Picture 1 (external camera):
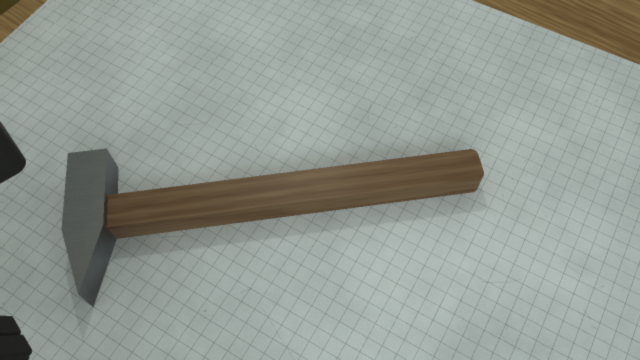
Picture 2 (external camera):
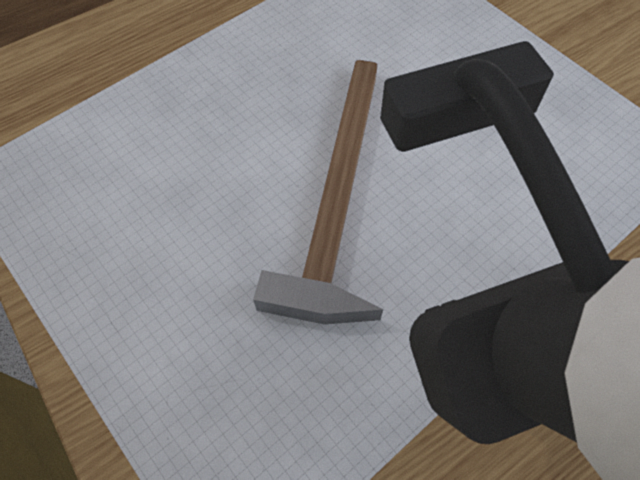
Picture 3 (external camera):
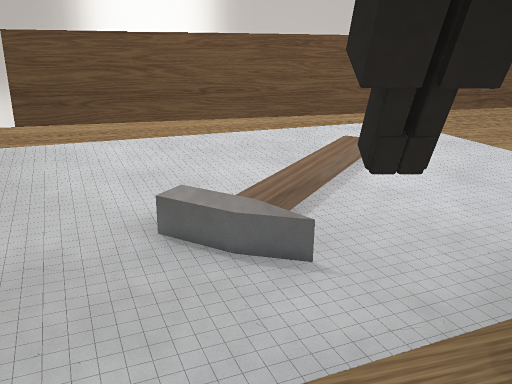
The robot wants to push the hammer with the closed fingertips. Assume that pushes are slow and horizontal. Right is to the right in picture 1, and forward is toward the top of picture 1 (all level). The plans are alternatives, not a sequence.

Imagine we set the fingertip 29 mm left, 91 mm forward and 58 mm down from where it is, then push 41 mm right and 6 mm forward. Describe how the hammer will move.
It slides along with almost no turn.

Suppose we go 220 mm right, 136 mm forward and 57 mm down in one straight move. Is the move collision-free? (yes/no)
no

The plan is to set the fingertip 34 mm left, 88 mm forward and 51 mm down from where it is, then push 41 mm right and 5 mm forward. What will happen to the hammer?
It slides along with almost no turn.

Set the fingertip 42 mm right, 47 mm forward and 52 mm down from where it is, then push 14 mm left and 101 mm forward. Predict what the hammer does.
It slides, and turns counterclockwise by about 60° (seen from above).

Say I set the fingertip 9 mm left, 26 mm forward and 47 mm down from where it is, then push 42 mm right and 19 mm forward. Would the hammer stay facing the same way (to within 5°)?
No

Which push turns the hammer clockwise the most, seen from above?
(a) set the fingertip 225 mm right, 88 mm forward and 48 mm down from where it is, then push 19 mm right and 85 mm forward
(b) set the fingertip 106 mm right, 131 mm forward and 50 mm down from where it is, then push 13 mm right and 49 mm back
(b)

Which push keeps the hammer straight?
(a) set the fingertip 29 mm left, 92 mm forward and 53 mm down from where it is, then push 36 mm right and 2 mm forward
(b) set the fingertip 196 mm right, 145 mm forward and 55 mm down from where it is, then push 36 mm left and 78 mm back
(a)
